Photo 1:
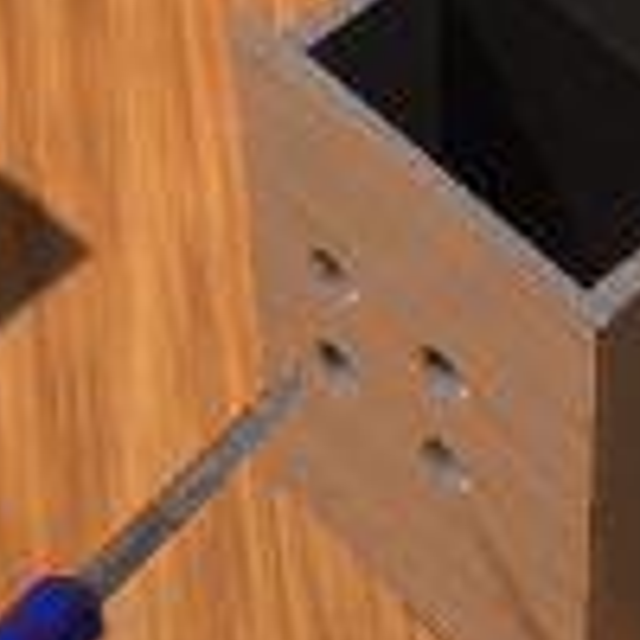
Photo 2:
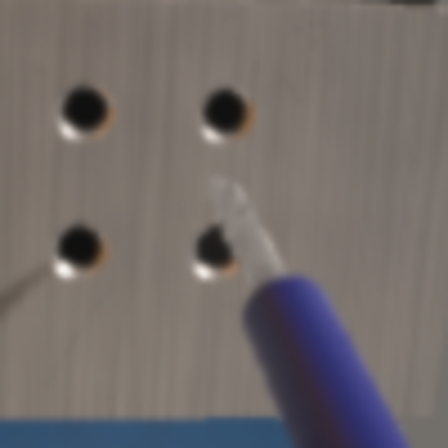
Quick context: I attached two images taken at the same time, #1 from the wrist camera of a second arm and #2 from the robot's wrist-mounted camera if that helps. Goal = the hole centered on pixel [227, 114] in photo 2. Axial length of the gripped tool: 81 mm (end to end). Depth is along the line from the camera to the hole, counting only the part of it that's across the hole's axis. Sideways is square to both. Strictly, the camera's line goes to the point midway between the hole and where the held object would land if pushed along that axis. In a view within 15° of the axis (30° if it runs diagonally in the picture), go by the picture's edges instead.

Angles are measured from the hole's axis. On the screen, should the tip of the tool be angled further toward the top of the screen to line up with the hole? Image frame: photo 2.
No
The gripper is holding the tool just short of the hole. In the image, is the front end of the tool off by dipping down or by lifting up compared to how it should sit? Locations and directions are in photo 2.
up
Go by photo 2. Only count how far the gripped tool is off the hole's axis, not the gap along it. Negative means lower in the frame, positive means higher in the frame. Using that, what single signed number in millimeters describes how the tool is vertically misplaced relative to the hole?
-4.6 mm
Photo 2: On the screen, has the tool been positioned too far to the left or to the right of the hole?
It has been positioned too far to the left.
